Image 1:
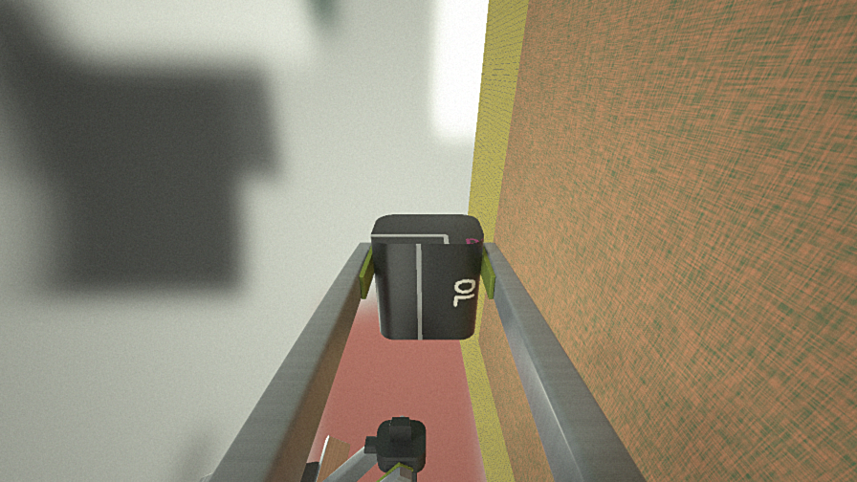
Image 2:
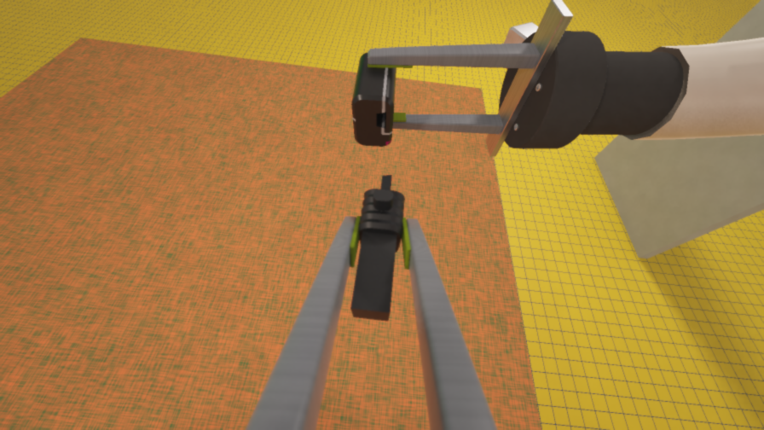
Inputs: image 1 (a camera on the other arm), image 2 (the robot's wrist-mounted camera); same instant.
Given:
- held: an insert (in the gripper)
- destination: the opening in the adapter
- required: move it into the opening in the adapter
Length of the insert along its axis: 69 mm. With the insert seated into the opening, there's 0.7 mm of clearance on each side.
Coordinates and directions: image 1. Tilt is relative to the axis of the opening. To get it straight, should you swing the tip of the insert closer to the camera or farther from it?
farther
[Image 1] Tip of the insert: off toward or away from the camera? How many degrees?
Toward, 2°
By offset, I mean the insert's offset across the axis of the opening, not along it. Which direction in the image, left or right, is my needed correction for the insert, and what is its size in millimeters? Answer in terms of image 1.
Right, 10.6 mm
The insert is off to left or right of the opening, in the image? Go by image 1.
Left
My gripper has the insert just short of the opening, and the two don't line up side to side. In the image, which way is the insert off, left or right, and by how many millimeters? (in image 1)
Left, 10.6 mm
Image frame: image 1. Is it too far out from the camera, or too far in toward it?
Too far in toward the camera, 5.7 mm.
